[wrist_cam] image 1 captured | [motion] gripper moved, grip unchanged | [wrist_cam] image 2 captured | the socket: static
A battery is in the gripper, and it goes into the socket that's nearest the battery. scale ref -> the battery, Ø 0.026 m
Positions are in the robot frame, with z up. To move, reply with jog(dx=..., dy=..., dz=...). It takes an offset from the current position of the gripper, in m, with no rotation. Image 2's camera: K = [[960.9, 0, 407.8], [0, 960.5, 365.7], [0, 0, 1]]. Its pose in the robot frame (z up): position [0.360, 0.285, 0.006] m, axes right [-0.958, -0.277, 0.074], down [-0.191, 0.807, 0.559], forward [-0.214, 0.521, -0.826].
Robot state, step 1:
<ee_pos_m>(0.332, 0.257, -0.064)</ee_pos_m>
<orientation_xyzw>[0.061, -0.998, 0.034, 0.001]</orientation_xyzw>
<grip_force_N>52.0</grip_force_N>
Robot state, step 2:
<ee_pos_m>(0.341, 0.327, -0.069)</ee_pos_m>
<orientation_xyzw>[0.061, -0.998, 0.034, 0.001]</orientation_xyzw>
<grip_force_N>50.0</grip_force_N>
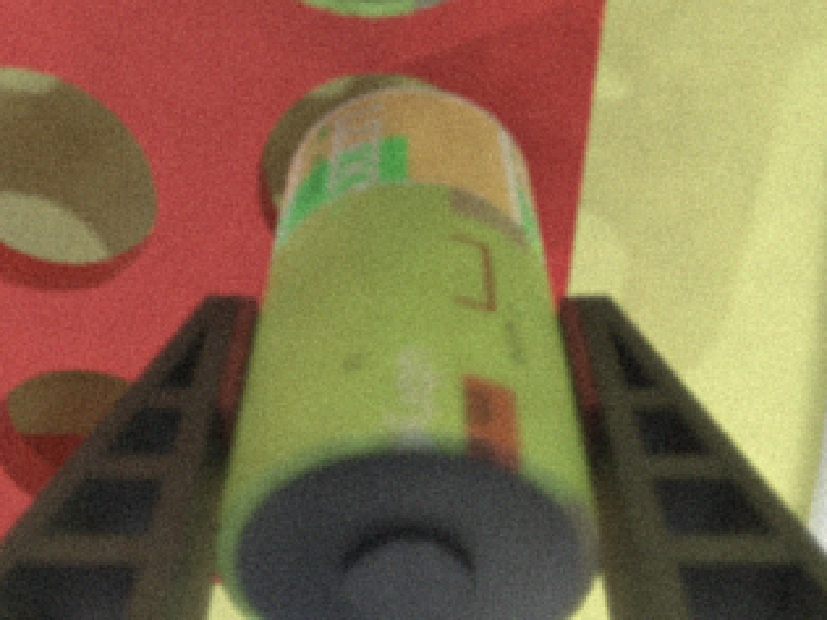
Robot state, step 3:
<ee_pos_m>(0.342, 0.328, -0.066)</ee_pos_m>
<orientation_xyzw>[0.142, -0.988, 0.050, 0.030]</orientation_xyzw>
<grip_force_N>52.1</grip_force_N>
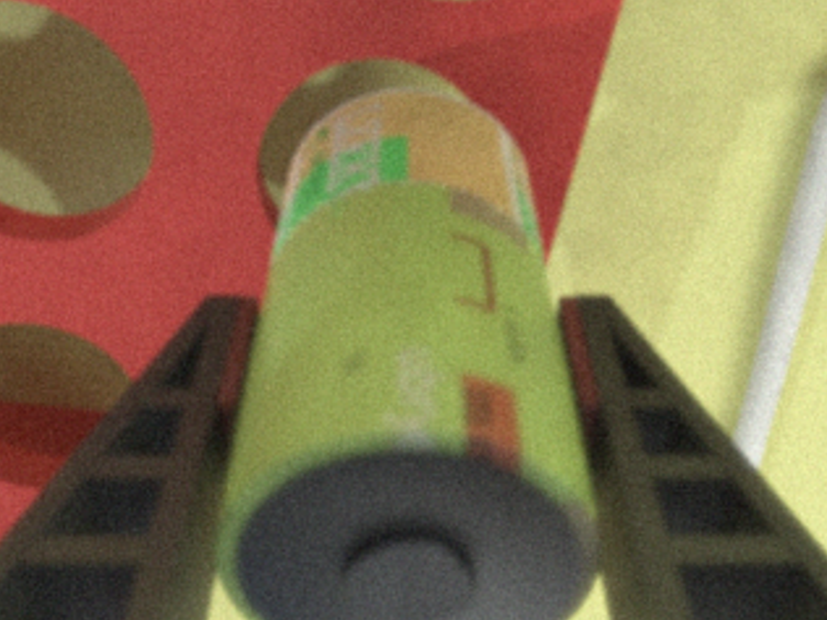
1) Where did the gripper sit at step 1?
(0.332, 0.257, -0.064)
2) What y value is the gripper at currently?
0.328 m
